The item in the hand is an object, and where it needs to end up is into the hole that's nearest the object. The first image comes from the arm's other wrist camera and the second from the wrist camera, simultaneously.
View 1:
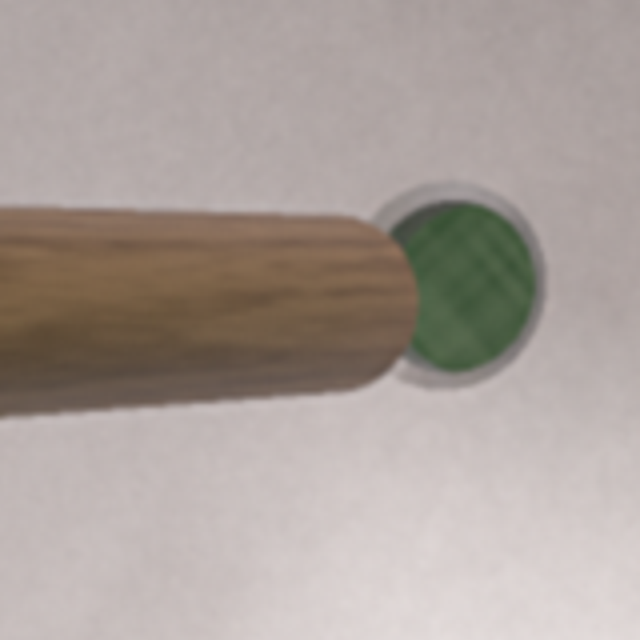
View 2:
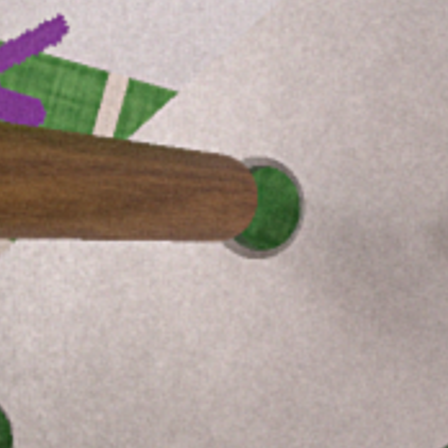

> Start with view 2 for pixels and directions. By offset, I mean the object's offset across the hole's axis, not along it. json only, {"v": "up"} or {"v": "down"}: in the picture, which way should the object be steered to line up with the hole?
{"v": "down"}
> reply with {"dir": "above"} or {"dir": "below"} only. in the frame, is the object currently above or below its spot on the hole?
{"dir": "above"}
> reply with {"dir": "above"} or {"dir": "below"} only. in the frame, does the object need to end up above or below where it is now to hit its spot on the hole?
{"dir": "below"}
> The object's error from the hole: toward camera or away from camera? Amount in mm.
Toward camera, 1.7 mm.
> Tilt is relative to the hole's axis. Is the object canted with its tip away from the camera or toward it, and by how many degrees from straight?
Tip away from the camera, 5°
